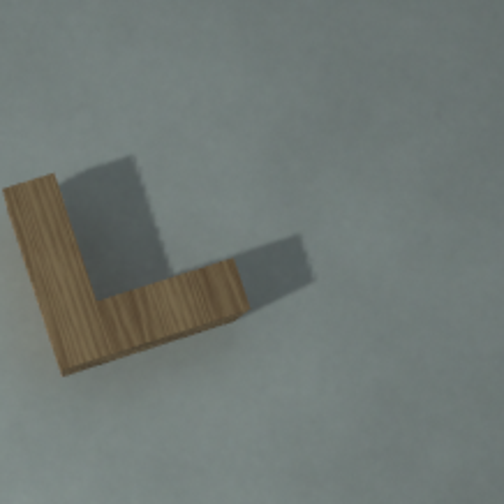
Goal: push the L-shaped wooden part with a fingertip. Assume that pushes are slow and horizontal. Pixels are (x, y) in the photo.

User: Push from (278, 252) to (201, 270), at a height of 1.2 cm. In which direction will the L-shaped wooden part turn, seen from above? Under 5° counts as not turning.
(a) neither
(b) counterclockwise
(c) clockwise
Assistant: a
